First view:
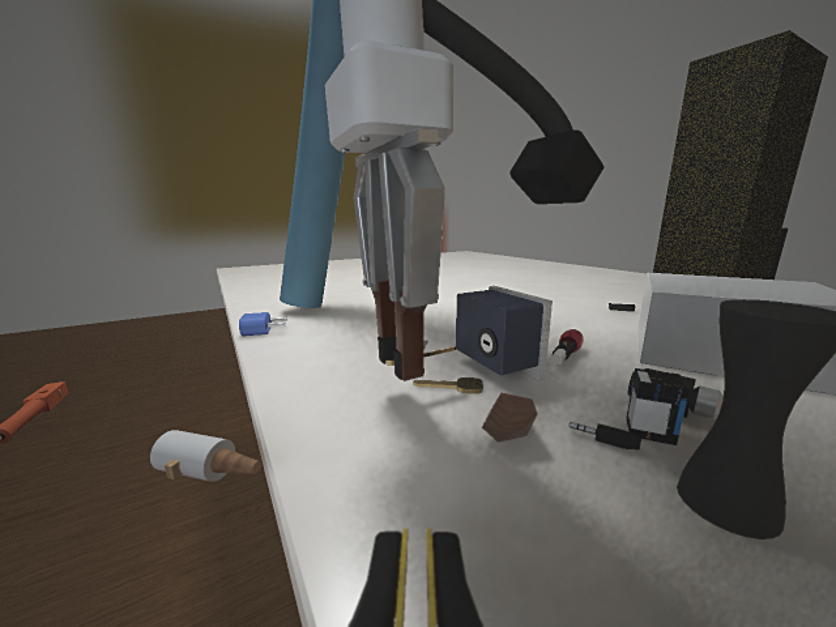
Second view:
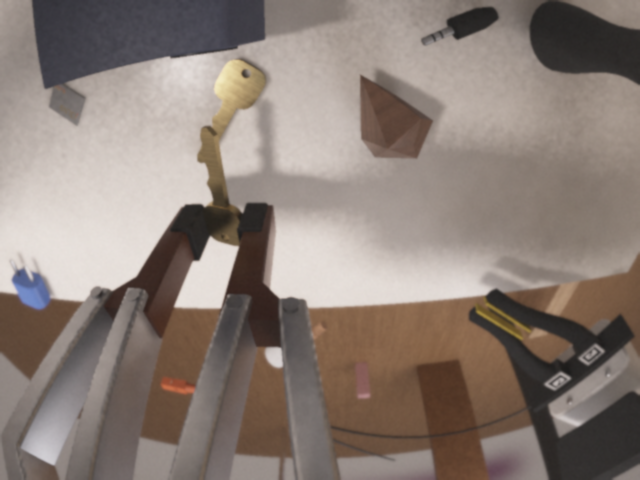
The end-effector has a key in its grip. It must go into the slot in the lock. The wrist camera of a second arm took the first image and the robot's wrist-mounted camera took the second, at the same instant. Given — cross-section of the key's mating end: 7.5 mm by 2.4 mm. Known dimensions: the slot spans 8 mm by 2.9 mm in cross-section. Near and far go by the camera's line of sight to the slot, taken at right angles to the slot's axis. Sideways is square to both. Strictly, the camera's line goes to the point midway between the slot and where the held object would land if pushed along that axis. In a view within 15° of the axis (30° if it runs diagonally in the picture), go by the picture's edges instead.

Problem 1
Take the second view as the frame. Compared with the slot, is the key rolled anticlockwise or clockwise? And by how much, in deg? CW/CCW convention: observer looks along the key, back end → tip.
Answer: Anticlockwise, 20°
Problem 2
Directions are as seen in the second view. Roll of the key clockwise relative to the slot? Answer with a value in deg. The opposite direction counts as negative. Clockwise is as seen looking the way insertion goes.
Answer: -20
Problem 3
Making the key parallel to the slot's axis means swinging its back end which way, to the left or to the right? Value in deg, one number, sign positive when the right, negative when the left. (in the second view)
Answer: -1
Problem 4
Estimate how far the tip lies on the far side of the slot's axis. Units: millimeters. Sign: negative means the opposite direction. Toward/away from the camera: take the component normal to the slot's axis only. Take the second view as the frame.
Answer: 1
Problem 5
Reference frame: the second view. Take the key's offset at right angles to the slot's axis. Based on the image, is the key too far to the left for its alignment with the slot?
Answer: Yes
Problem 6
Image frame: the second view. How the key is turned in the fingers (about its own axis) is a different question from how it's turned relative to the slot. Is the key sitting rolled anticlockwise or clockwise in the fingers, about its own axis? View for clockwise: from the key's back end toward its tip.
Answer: Anticlockwise
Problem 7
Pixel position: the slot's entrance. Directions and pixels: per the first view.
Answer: (486, 342)
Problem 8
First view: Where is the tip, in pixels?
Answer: (455, 347)
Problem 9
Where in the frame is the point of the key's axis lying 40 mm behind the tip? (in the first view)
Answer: (402, 359)
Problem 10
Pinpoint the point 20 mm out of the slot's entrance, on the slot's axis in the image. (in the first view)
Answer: (463, 347)
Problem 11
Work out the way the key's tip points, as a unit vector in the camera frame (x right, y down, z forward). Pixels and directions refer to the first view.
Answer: [0.89, -0.16, 0.43]
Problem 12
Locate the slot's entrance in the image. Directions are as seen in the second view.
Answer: (204, 52)
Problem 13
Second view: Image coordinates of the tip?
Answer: (205, 126)
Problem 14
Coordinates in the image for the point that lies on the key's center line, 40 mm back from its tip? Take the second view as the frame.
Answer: (224, 222)
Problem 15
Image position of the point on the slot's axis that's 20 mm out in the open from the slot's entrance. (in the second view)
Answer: (210, 111)
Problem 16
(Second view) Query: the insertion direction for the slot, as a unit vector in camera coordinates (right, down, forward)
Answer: [0.01, -0.81, -0.59]
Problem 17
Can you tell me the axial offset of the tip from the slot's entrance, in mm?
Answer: 25 mm
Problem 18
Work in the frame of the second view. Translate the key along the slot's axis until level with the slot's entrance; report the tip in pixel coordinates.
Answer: (197, 53)
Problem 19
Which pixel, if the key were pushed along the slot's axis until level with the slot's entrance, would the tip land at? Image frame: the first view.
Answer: (484, 342)
